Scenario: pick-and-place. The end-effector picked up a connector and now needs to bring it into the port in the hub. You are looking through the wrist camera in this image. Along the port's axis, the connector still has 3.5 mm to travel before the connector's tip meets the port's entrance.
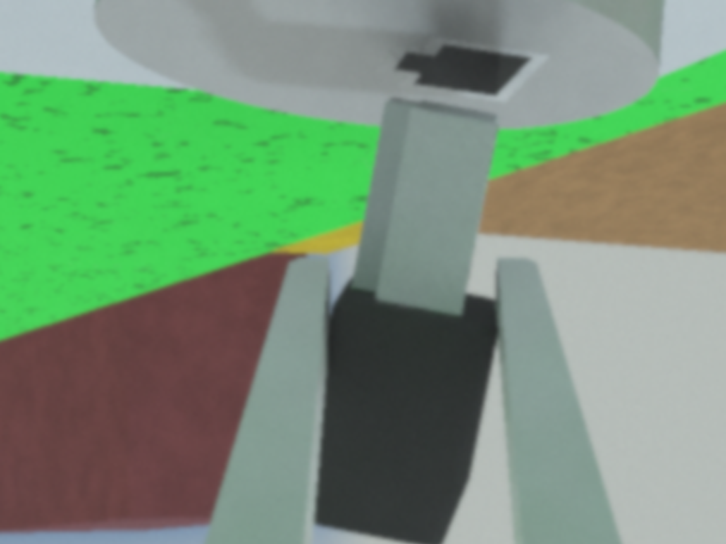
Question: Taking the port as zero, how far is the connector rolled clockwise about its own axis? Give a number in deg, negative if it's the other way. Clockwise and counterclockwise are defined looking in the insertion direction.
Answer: -11.9

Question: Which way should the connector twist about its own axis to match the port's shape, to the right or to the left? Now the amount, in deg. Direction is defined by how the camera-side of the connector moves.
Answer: 11.9° right
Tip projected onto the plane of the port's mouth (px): (461, 67)

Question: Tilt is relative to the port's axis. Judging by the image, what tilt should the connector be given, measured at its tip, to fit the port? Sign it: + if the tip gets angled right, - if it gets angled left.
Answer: -5.5°

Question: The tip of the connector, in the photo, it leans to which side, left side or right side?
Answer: right

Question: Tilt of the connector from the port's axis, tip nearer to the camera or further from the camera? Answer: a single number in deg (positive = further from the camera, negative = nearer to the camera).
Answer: -18.8
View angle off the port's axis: 73.6°
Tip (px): (457, 111)
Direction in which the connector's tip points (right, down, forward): [0.18, -0.97, -0.18]
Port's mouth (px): (470, 70)

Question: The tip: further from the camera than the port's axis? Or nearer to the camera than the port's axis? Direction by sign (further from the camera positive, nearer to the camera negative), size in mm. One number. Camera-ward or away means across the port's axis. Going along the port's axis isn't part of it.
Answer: -0.7
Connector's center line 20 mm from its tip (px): (410, 359)
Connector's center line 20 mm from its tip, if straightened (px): (433, 365)
